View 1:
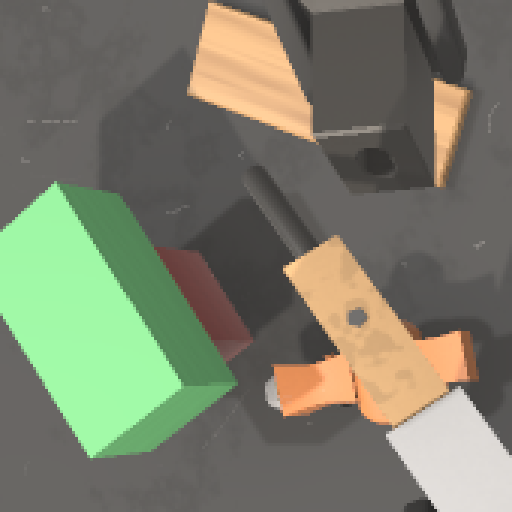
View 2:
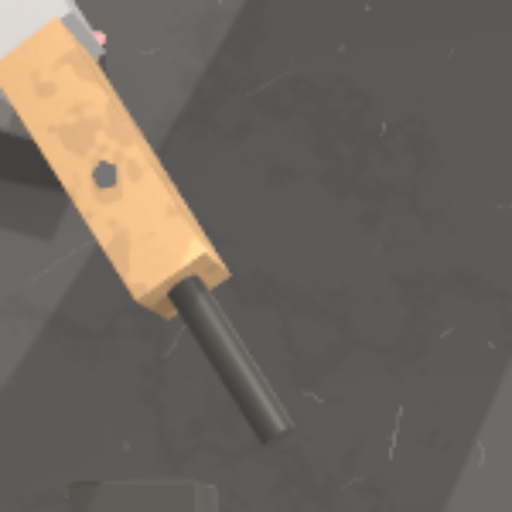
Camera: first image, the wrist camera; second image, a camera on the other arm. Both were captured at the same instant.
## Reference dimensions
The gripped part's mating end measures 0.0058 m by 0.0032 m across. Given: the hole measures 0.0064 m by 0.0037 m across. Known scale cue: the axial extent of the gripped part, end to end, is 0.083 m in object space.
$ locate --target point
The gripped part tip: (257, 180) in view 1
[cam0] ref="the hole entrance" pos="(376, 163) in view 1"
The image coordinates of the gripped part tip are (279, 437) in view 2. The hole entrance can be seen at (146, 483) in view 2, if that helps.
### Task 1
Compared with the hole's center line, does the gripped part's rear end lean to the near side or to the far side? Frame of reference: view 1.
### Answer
Near side
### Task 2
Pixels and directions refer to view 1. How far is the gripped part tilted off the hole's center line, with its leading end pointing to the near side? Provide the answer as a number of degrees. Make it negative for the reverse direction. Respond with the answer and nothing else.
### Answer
-12
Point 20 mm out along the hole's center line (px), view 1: (378, 313)
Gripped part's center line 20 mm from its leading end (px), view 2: (158, 245)
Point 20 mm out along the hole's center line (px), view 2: (141, 264)
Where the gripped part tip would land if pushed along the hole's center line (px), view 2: (280, 478)
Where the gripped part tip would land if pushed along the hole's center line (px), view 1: (258, 153)
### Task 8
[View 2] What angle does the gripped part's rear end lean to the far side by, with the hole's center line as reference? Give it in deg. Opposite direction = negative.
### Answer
5
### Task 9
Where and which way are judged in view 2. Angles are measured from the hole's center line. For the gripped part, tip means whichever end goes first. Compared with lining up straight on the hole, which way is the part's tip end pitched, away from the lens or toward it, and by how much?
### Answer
Toward the lens, 5°
